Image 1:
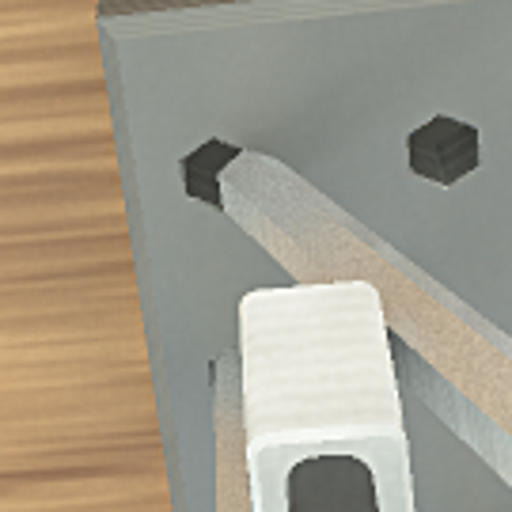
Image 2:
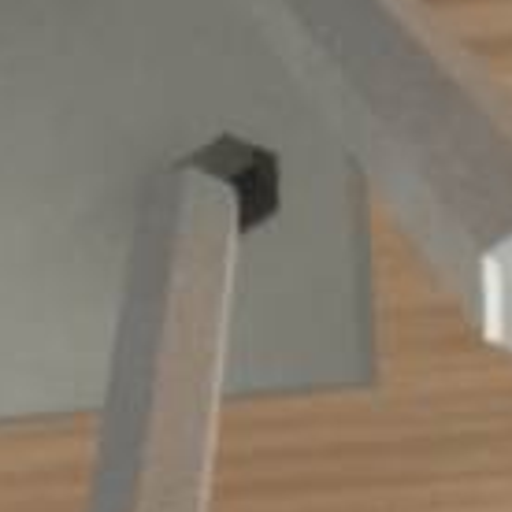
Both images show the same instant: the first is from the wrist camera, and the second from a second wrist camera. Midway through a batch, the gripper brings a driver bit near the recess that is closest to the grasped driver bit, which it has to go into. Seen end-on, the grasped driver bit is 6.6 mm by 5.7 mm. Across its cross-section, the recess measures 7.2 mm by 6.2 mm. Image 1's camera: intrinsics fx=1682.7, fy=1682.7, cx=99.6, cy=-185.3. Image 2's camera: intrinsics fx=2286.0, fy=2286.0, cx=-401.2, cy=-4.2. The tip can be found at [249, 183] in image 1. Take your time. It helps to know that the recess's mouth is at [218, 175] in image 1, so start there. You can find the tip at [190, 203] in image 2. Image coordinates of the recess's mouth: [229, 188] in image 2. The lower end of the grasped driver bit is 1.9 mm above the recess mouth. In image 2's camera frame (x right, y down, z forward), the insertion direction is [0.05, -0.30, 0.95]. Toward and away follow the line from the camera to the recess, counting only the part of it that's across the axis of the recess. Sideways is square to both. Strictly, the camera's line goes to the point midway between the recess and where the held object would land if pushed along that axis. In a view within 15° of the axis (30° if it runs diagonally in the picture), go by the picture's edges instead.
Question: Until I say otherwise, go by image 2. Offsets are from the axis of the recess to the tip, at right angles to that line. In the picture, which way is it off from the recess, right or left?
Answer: left

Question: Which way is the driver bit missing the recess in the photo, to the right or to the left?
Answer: It's missing it to the left.

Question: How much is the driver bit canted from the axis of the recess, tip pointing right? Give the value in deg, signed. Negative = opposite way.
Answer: 20

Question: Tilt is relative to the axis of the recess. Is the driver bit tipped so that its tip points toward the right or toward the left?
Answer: Its tip points toward the right.

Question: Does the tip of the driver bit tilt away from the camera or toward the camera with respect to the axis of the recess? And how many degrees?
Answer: 6 degrees toward

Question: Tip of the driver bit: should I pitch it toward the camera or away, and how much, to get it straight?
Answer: Away, 6°

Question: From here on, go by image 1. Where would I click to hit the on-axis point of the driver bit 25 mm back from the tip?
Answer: [344, 264]

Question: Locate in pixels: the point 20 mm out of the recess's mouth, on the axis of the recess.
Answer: [222, 301]

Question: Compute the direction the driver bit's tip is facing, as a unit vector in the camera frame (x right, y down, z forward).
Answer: [-0.20, -0.03, 0.98]

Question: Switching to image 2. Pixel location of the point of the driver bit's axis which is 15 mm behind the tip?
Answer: [168, 359]

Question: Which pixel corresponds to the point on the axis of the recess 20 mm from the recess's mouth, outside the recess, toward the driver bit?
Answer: [306, 324]

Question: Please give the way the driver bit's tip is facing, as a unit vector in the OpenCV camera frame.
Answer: [0.29, -0.52, 0.80]

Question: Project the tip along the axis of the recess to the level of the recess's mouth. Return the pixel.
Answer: [184, 192]

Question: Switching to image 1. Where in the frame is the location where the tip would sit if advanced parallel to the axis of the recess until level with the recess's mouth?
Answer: [249, 172]

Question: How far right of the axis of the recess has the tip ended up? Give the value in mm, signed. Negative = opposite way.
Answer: 2.8

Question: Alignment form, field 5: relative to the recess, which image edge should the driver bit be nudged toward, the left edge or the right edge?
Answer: Left edge
